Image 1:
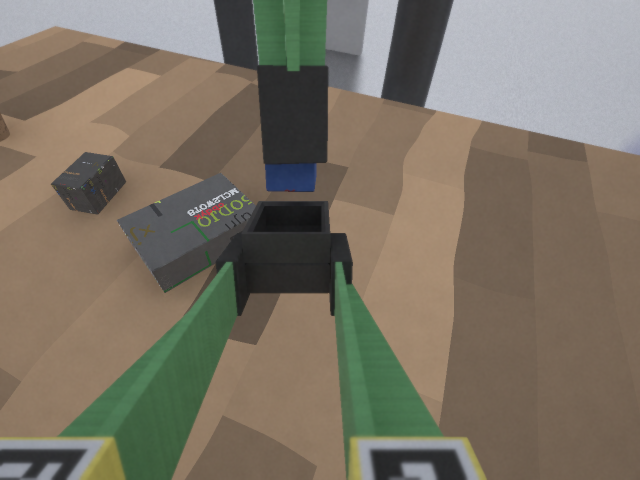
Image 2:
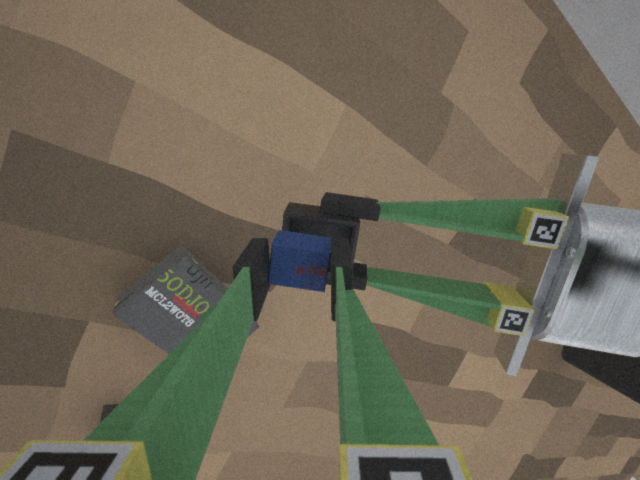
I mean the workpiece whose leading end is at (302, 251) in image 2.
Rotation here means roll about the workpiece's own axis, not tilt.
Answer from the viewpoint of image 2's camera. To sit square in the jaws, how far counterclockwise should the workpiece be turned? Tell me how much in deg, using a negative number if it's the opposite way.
8.8
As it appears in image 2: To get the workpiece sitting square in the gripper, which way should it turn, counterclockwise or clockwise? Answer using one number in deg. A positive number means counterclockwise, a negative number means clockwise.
8.8
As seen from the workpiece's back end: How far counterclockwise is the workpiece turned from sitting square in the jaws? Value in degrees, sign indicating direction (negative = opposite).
-8.8
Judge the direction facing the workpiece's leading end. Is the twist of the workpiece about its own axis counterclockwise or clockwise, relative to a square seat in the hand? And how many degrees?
counterclockwise, 8.8°
